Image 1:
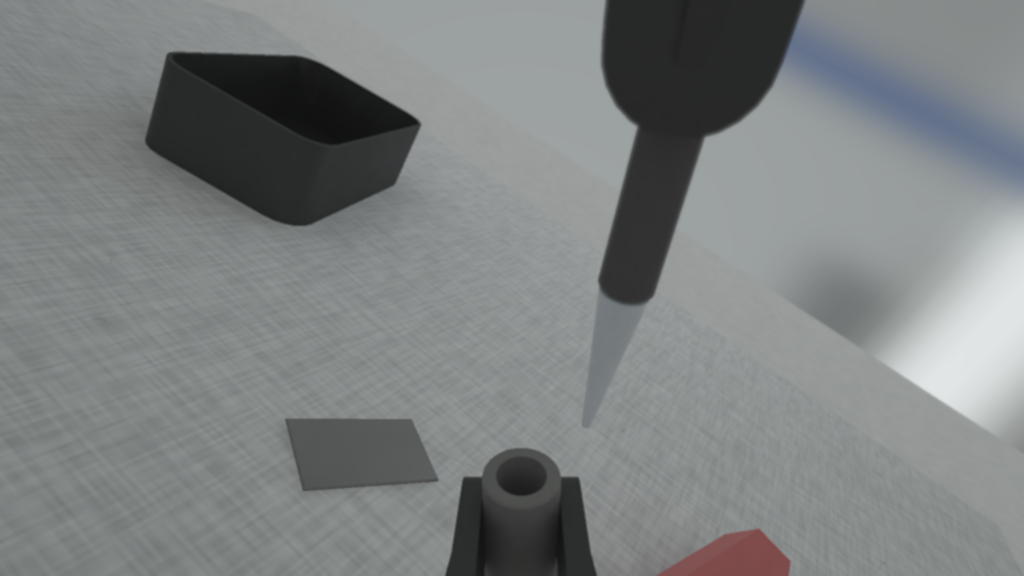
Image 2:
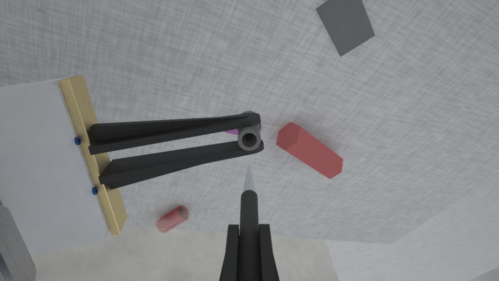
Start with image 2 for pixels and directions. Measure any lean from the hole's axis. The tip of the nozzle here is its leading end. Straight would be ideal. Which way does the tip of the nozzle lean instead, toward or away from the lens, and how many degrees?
Toward the lens, 9°
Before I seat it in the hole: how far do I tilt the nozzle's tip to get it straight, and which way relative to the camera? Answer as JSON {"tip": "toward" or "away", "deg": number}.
{"tip": "away", "deg": 9}
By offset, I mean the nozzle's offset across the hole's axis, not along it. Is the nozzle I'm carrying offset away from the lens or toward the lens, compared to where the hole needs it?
It's offset away from the lens.
